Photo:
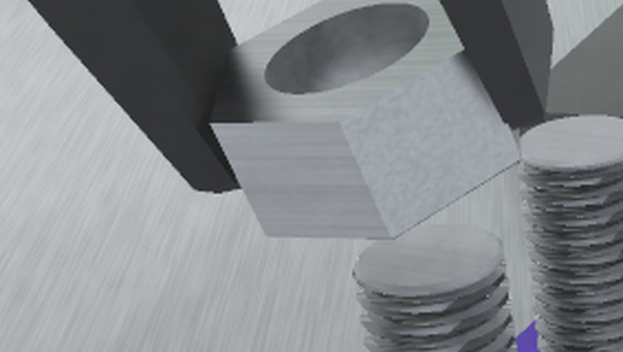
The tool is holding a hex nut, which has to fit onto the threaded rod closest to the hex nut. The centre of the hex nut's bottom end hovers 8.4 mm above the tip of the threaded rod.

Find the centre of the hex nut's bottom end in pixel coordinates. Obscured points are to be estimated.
(397, 162)

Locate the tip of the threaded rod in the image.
(429, 253)

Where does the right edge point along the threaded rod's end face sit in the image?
(503, 242)

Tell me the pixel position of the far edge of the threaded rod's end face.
(424, 224)

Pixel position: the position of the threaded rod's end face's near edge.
(433, 285)

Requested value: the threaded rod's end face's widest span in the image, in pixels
152 px

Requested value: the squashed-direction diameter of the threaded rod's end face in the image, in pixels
62 px

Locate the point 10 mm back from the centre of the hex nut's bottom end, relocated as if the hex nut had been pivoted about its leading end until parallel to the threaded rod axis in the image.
(379, 36)

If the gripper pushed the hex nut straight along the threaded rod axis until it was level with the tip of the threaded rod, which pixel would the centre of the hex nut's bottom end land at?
(411, 262)

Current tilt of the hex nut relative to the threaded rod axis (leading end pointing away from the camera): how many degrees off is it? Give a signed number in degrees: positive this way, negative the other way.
7

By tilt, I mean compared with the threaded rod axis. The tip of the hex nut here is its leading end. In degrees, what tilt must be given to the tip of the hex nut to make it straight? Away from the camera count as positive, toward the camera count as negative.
-7°

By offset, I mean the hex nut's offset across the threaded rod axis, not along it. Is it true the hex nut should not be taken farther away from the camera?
No

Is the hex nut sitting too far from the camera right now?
No

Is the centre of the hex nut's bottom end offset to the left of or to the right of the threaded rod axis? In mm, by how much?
Left, 1.4 mm

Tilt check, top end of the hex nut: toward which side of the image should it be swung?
Right
